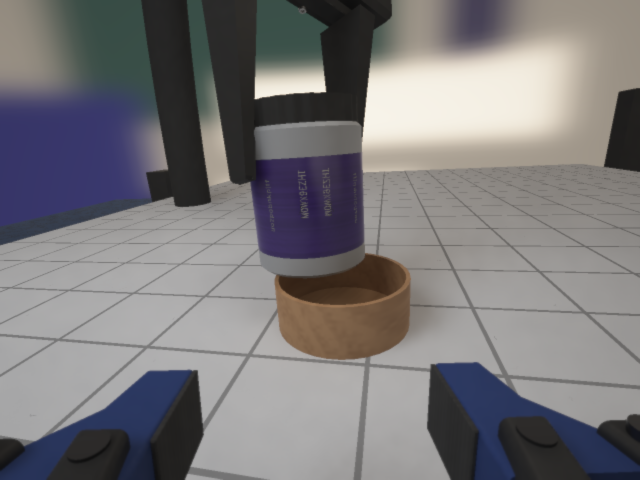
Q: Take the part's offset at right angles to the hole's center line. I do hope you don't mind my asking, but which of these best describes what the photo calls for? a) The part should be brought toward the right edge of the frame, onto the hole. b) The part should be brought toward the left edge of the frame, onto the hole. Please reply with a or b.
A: a
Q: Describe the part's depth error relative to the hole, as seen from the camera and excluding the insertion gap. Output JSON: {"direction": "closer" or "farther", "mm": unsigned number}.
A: {"direction": "farther", "mm": 18}
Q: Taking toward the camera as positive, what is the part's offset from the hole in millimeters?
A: -18 mm
